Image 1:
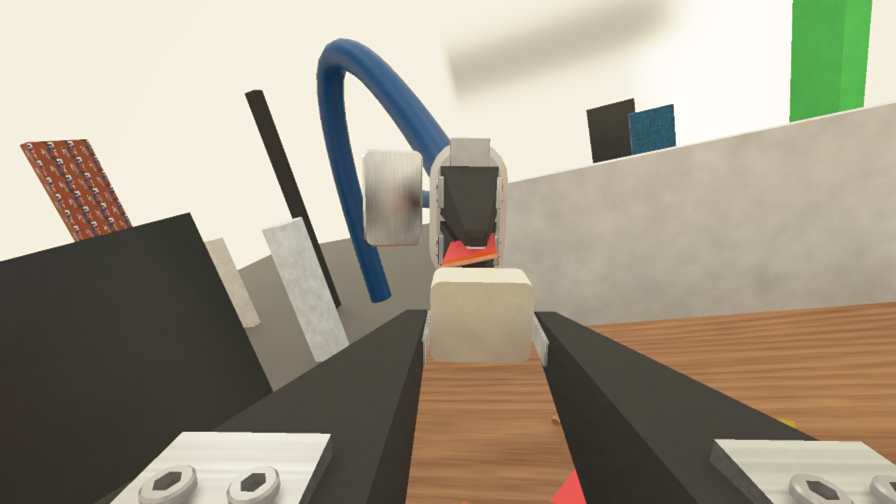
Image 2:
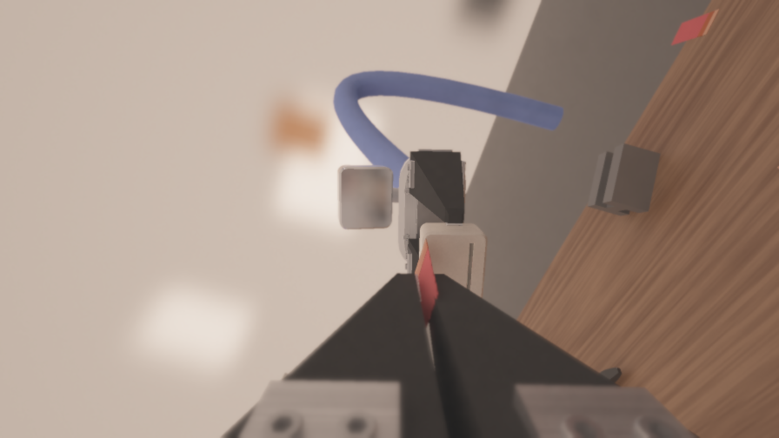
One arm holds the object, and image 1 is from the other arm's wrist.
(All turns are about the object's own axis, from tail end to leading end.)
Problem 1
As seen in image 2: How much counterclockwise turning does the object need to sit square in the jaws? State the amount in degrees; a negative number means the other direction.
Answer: 14

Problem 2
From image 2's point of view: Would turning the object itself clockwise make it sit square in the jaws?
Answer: No

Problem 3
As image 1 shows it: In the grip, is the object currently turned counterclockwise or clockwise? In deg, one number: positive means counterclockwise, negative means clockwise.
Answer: 14

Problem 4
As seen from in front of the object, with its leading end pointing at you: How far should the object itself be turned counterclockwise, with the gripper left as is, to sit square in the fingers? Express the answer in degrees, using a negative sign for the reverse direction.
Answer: -14
